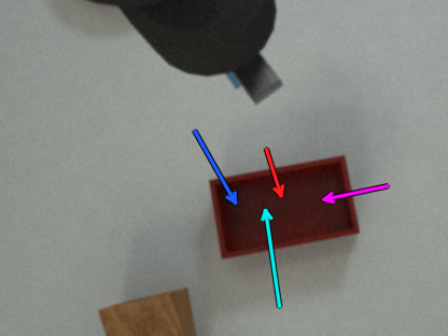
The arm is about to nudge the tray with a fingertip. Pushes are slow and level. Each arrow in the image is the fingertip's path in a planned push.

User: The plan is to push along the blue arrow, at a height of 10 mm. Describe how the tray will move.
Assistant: It slides, and turns counterclockwise by about 20° (seen from above).

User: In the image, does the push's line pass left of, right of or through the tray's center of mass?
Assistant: Left of it

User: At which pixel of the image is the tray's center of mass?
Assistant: (286, 208)

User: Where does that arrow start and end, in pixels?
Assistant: From (194, 131) to (235, 202)
